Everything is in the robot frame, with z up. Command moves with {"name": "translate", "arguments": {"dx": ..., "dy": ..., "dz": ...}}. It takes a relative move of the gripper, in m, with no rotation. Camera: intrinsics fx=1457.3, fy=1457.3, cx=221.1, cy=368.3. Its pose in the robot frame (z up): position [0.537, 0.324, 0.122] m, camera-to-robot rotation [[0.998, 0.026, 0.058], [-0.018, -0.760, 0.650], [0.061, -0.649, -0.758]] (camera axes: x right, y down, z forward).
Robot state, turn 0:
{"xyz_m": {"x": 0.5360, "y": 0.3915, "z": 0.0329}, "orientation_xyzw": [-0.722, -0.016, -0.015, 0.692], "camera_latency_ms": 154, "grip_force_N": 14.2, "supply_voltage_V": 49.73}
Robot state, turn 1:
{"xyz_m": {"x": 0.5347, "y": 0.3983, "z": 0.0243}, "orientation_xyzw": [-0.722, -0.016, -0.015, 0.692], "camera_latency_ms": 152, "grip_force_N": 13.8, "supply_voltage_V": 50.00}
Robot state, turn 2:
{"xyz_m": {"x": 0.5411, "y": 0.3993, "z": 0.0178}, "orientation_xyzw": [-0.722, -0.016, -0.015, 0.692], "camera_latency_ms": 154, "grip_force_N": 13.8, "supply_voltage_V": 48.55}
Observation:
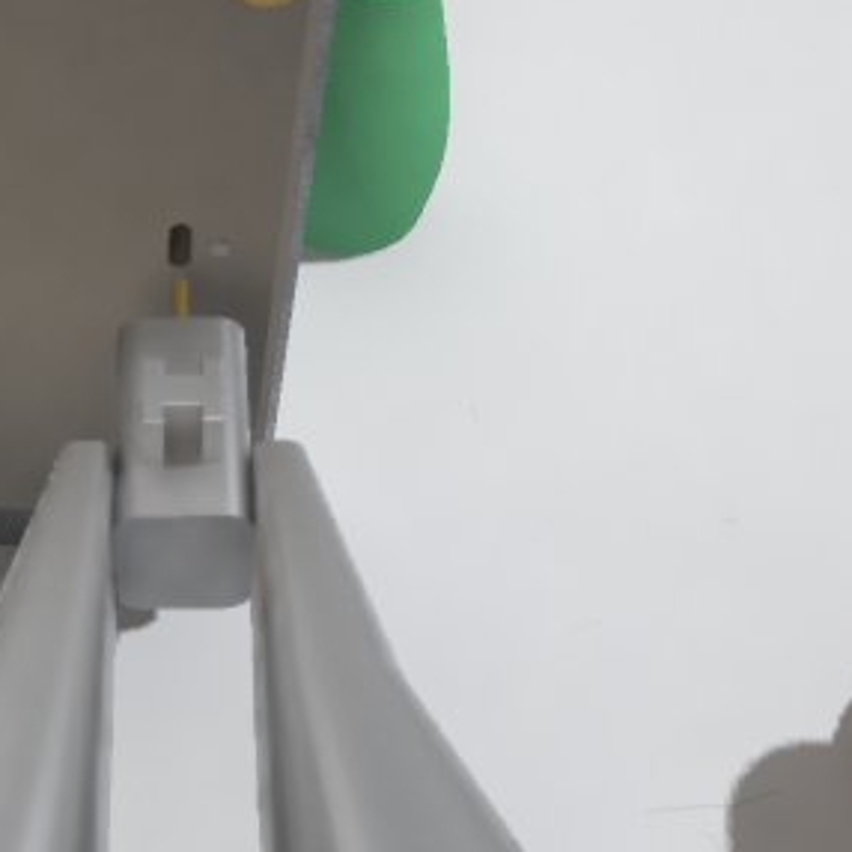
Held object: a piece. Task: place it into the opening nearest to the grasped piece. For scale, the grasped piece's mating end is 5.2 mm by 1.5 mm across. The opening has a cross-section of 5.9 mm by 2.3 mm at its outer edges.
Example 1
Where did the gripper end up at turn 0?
{"x": 0.5360, "y": 0.3915, "z": 0.0329}
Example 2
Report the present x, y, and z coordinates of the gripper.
{"x": 0.5411, "y": 0.3993, "z": 0.0178}
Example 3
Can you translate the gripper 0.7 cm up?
{"name": "translate", "arguments": {"dx": 0.0000, "dy": 0.0000, "dz": 0.0070}}
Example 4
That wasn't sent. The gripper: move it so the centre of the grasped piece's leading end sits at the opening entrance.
{"name": "translate", "arguments": {"dx": 0.0000, "dy": 0.0046, "dz": 0.0022}}
